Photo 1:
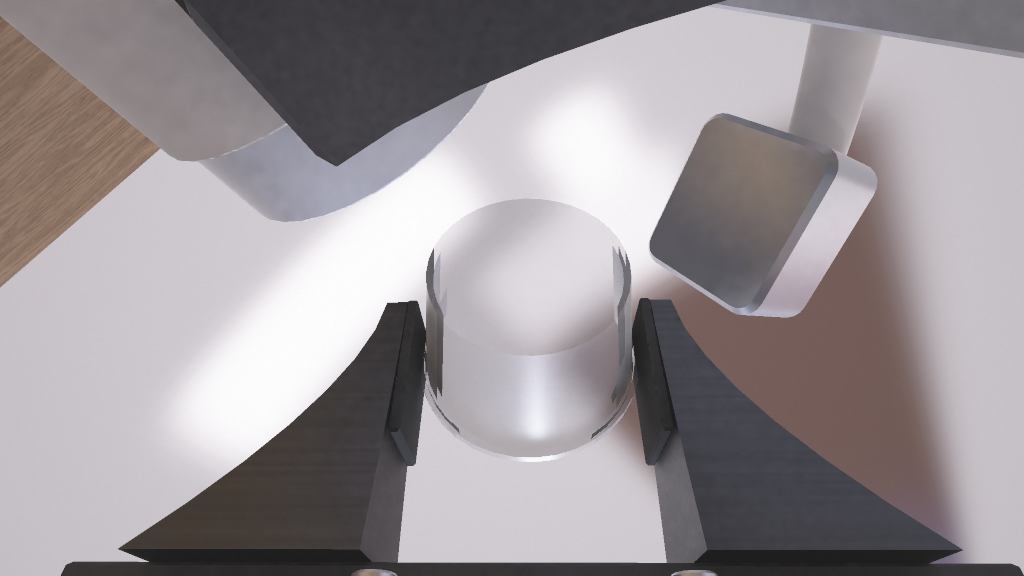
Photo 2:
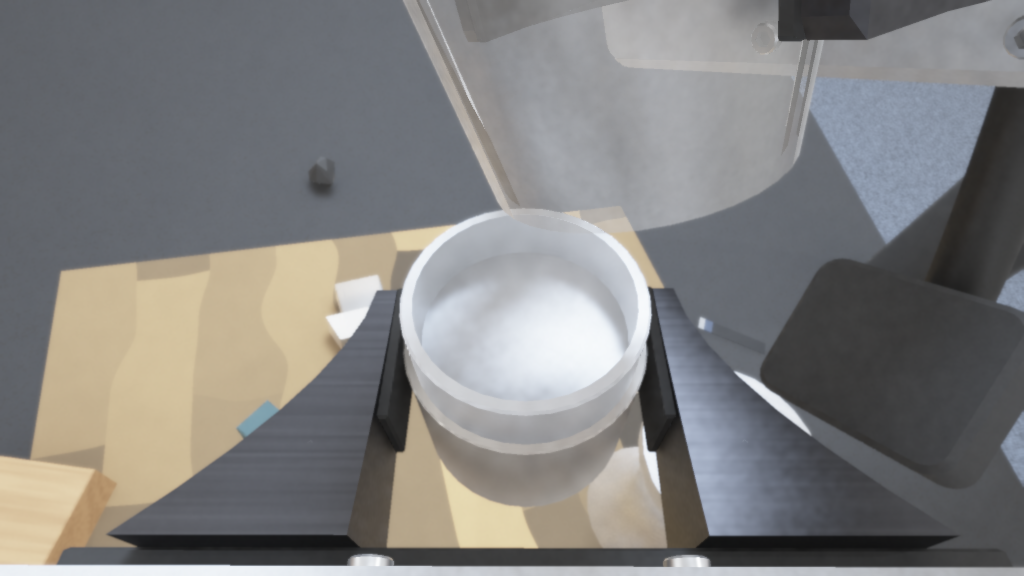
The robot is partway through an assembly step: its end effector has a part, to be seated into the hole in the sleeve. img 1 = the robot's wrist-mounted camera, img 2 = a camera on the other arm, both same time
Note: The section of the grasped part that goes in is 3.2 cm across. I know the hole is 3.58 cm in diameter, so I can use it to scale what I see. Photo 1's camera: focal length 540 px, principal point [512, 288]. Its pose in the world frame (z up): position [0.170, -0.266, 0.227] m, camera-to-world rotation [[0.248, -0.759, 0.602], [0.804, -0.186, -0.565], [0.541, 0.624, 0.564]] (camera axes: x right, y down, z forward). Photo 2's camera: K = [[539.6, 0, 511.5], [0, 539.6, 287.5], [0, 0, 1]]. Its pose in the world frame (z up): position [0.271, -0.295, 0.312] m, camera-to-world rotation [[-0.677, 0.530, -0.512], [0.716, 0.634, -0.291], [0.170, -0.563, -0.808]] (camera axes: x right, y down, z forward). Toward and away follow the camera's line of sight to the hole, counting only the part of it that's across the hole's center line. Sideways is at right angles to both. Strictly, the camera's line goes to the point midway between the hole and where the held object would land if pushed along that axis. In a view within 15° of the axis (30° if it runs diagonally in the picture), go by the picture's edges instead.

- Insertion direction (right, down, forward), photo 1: [-0.44, -0.56, -0.71]
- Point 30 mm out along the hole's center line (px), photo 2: [524, 143]
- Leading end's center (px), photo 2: [636, 159]
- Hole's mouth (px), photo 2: [524, 296]
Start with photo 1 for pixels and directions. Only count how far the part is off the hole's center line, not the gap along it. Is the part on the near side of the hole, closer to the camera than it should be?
Yes
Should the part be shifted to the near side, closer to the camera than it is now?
No
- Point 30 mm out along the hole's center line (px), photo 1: [478, 245]
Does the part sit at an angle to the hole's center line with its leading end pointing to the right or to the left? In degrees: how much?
22 degrees right
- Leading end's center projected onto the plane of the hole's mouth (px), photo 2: [604, 310]
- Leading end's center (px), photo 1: [528, 268]
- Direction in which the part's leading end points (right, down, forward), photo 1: [-0.03, -0.62, -0.78]
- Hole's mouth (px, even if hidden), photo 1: [369, 108]
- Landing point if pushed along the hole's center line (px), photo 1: [422, 119]
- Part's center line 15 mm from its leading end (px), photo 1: [528, 322]
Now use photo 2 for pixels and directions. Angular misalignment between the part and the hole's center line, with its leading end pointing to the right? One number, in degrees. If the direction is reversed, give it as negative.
+16
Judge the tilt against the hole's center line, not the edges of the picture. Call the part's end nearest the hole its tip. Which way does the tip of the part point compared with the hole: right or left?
Right
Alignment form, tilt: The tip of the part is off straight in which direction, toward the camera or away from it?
The tip is off straight by 19° toward the camera.
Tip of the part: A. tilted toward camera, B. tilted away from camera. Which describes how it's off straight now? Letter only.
A
